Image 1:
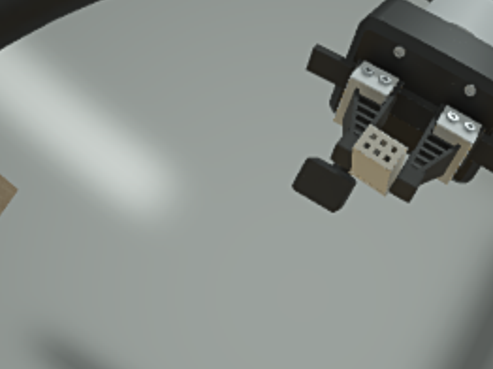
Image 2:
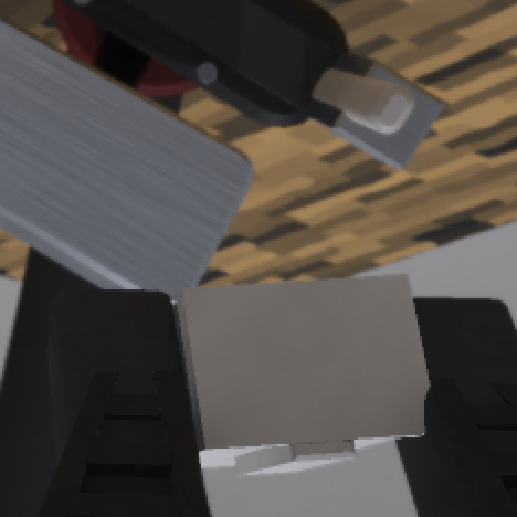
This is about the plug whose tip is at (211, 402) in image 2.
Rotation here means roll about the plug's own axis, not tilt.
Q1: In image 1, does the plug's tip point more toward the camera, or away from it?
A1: Toward
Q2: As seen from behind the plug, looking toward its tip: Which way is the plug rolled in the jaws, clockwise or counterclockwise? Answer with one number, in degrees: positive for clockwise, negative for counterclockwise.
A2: -5
